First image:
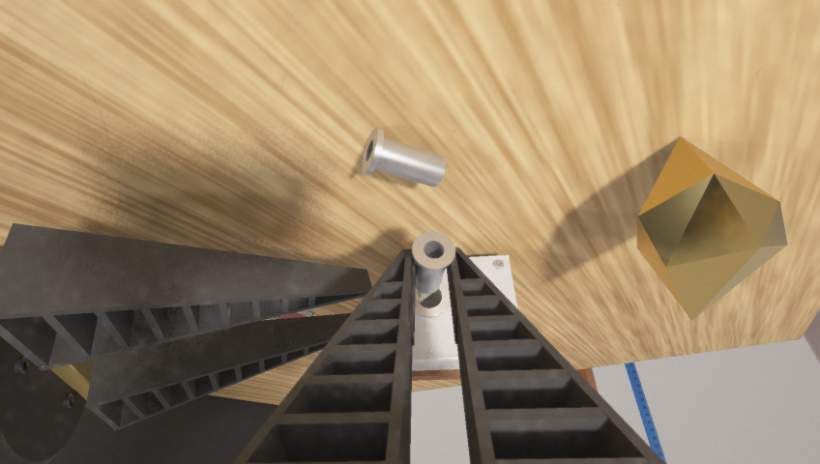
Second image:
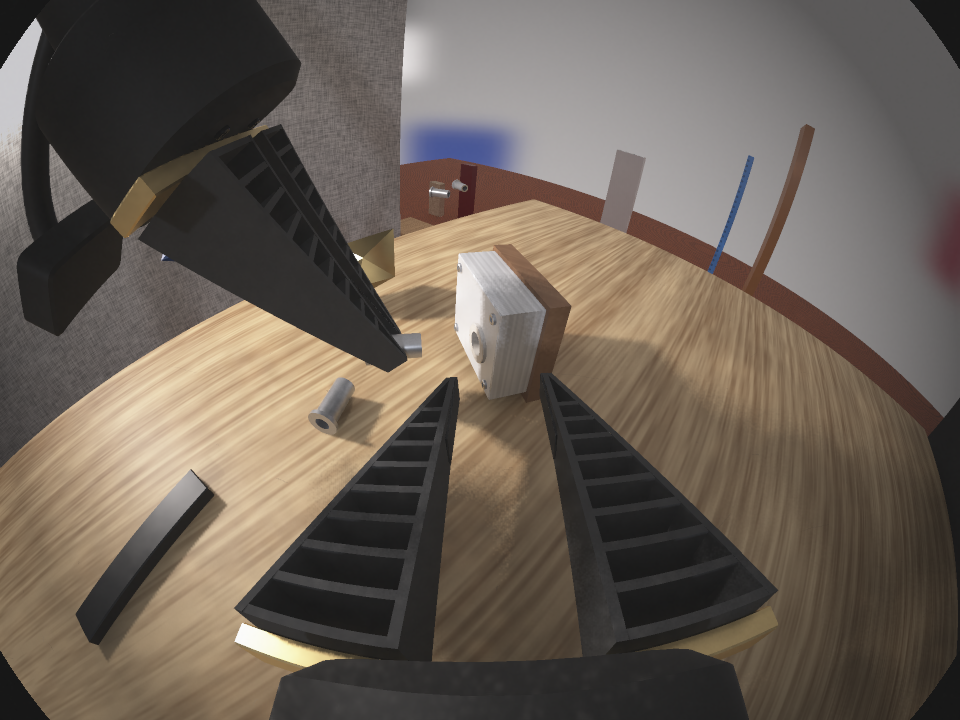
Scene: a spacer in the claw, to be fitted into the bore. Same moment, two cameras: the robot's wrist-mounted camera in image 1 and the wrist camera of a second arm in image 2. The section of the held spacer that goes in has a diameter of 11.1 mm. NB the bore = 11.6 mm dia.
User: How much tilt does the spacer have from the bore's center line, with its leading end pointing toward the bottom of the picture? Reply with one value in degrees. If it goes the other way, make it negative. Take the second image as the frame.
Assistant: 5
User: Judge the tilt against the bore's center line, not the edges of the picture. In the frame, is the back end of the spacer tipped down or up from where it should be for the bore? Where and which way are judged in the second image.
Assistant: up
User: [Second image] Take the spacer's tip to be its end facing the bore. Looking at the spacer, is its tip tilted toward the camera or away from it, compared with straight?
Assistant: toward
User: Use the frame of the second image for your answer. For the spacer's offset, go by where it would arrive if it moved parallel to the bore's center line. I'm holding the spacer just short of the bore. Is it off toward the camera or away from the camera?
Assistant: It's off toward the camera.
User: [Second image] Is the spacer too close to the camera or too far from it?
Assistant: Too close
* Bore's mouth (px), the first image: [429, 296]
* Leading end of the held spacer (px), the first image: [427, 280]
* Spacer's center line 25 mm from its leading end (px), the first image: [433, 249]
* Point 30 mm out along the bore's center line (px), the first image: [425, 267]
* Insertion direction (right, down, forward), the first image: [0.09, 0.53, 0.84]
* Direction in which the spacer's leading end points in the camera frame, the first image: [-0.06, 0.54, 0.84]
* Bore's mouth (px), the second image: [475, 343]
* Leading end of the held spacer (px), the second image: [421, 345]
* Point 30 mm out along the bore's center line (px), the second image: [412, 353]
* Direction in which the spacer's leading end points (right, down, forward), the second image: [0.98, -0.07, 0.19]
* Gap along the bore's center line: 26 mm
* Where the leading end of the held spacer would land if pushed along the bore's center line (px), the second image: [476, 336]
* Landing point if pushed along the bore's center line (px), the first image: [430, 304]
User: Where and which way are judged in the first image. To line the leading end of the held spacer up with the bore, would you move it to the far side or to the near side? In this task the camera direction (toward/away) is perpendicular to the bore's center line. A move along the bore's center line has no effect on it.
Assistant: Far side
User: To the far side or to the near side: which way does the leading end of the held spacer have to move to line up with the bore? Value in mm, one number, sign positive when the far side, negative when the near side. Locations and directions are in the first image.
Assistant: 4
